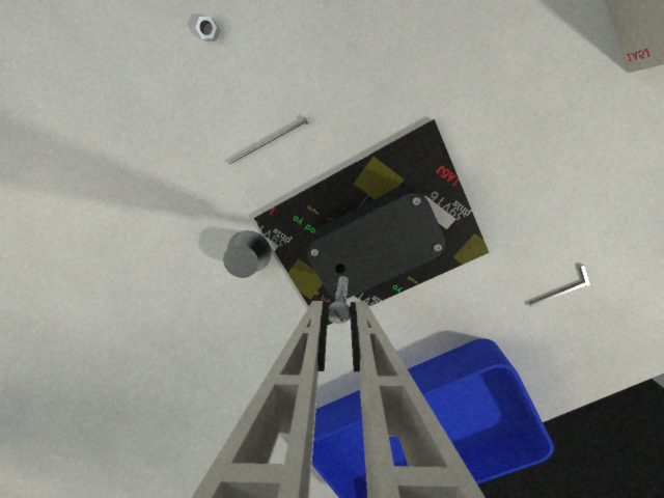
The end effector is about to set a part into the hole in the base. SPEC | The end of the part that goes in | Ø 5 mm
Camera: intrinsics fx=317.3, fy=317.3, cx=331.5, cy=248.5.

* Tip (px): (343, 280)
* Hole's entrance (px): (340, 268)
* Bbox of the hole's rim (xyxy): [334, 263, 345, 273]
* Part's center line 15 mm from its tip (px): (341, 297)
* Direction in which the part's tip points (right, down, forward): [0.10, -0.42, 0.90]
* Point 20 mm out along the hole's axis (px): (339, 284)
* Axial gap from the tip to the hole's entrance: 18.3 mm
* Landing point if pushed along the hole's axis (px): (343, 266)
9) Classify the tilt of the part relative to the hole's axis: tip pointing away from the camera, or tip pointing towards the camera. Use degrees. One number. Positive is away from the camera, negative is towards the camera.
-6
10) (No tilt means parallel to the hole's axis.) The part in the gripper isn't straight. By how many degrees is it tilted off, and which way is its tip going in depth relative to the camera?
6°, tip toward the camera
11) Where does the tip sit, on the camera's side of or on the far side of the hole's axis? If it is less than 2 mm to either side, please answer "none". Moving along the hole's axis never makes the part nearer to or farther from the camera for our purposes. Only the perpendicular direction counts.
none
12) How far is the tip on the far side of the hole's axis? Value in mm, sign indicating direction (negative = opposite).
-1.4
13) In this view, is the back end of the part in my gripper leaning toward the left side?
Yes
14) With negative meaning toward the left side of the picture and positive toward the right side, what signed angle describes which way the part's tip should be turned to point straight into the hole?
-3°
